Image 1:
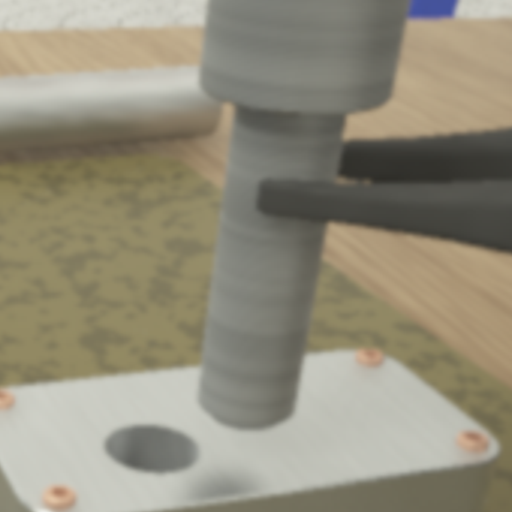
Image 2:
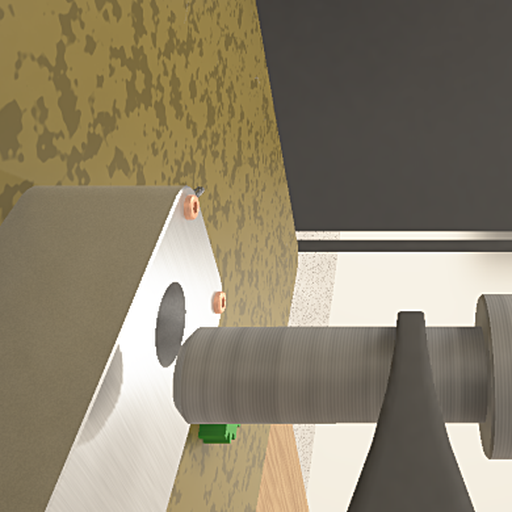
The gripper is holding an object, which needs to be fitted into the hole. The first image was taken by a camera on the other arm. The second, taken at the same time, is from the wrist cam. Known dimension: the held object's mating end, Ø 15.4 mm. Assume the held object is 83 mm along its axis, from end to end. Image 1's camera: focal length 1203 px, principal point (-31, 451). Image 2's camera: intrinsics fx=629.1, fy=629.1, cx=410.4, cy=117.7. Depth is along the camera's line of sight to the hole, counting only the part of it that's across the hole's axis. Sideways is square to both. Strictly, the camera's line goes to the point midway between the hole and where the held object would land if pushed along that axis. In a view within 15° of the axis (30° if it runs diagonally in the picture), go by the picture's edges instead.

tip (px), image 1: (244, 413)
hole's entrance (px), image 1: (152, 448)
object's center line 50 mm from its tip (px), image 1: (292, 96)
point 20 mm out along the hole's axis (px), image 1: (164, 337)
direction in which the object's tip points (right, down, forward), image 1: [-0.02, 0.86, 0.51]
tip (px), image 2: (184, 374)
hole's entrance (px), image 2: (171, 323)
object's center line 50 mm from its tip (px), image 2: (477, 373)
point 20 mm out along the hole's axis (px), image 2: (275, 323)
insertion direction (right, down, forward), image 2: [-1.00, 0.00, 0.00]
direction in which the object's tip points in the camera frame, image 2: [-1.00, 0.00, 0.00]
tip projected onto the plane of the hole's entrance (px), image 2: (142, 374)
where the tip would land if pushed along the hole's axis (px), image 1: (238, 452)
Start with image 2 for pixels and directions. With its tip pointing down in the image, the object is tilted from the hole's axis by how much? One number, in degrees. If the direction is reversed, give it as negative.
0
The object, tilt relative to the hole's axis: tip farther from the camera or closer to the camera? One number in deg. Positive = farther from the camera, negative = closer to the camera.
0
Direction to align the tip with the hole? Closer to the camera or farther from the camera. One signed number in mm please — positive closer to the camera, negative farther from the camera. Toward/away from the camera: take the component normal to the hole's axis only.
-10.9
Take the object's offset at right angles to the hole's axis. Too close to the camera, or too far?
Too close.
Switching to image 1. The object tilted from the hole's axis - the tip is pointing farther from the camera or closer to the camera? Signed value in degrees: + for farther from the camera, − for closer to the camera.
0
